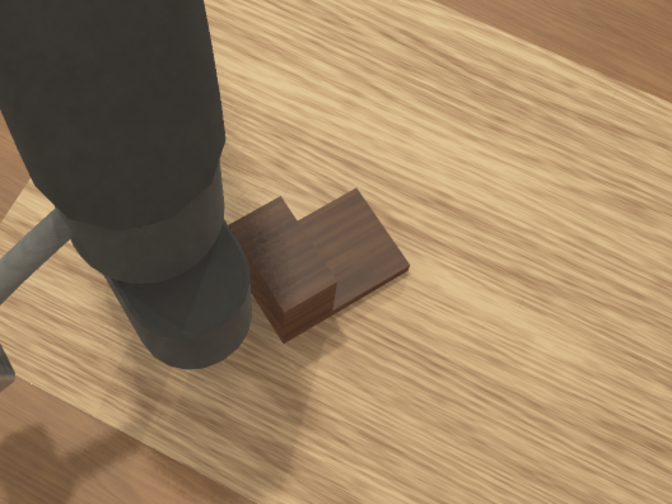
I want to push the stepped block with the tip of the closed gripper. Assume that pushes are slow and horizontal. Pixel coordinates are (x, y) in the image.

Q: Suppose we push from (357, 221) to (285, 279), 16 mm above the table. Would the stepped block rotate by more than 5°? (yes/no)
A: no
